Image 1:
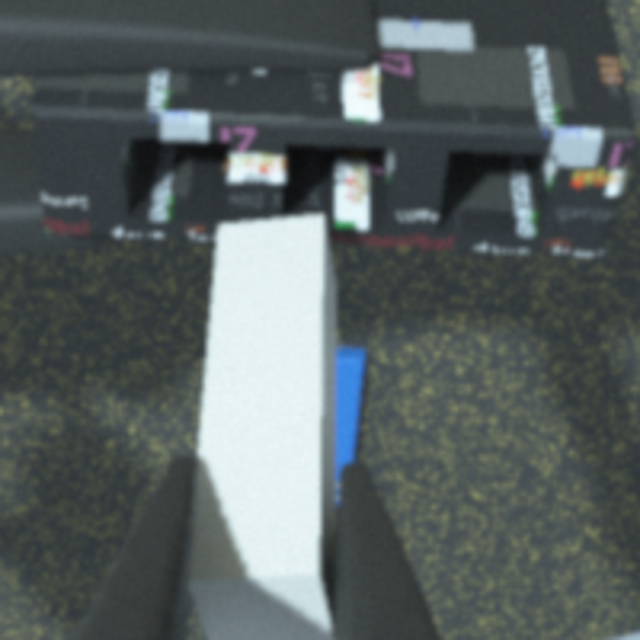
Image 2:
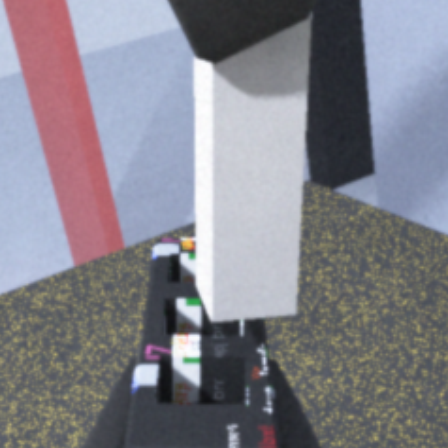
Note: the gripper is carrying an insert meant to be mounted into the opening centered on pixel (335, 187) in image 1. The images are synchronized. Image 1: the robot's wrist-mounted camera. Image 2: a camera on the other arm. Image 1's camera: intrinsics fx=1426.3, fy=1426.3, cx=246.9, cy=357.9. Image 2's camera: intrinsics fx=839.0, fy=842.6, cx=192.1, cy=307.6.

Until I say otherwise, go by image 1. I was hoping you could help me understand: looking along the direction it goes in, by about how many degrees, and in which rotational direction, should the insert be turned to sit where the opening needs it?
11° clockwise
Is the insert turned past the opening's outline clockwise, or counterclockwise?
counterclockwise
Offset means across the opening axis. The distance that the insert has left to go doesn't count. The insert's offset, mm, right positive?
-7.6 mm
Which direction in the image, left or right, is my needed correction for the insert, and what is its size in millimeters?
Right, 7.6 mm
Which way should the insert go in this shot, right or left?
It should go right.
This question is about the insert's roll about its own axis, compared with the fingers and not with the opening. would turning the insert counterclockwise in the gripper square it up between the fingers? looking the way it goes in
no
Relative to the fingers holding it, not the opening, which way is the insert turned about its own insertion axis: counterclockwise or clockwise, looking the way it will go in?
Counterclockwise
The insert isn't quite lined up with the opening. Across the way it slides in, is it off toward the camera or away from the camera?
away
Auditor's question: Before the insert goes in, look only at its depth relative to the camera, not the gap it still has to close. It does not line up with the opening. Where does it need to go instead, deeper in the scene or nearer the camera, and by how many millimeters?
Nearer the camera, 6.9 mm
